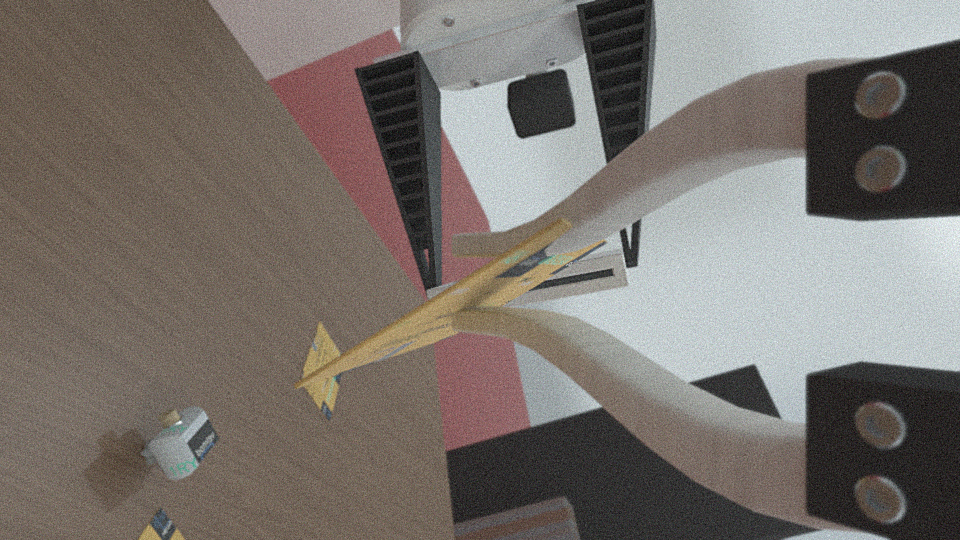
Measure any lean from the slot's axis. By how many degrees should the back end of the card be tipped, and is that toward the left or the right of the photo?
2.9°, toward the right.
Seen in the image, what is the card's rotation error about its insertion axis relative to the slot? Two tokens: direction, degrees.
anticlockwise 20.4
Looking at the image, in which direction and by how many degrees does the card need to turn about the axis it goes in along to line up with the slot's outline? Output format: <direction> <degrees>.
clockwise 20.4
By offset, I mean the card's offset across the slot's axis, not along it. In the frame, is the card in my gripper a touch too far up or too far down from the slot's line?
up
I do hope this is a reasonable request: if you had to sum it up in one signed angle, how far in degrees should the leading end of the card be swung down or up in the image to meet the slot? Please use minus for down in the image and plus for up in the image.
+3.1°
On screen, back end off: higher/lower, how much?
Higher, 3.1°
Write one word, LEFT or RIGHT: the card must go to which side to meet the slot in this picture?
LEFT
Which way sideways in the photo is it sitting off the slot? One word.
right
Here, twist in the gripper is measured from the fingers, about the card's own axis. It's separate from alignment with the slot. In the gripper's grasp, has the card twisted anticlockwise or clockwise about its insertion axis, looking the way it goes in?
Anticlockwise
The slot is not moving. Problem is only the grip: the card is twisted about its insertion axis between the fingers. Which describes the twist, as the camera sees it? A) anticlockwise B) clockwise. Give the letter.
A
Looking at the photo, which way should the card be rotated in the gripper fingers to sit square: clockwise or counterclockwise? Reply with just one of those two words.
clockwise
